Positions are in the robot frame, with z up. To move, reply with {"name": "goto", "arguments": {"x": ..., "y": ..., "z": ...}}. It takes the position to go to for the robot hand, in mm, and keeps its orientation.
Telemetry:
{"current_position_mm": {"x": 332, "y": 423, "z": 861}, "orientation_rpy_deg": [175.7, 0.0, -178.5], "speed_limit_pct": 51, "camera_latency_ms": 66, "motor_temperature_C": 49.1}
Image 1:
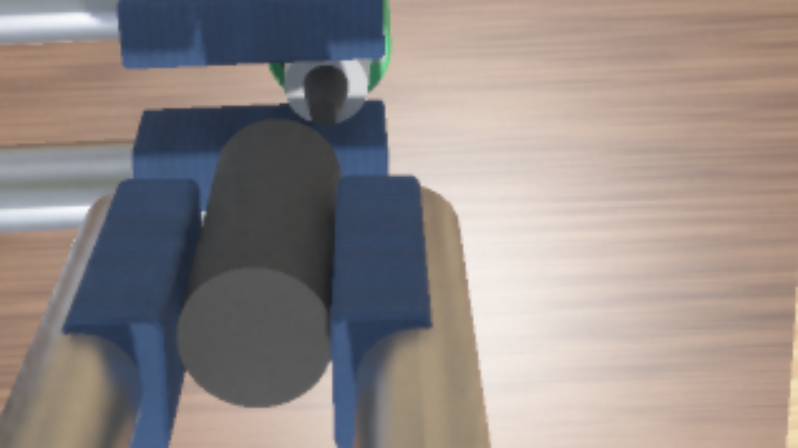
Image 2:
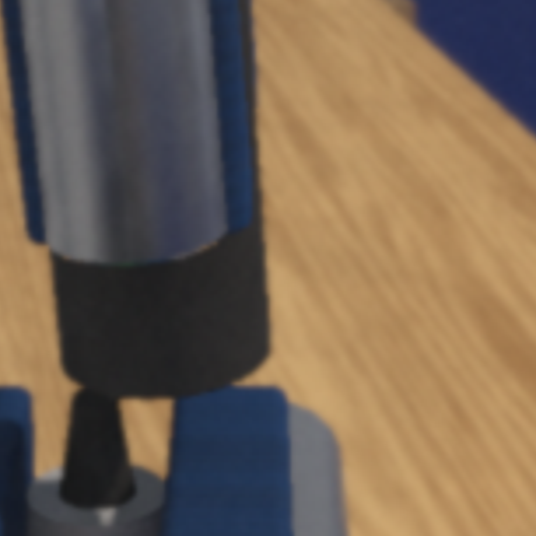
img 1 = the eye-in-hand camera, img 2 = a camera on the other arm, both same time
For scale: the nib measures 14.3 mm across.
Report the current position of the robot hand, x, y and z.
{"x": 332, "y": 423, "z": 861}

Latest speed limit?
51%

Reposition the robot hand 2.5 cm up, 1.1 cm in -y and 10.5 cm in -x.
{"name": "goto", "arguments": {"x": 227, "y": 412, "z": 886}}
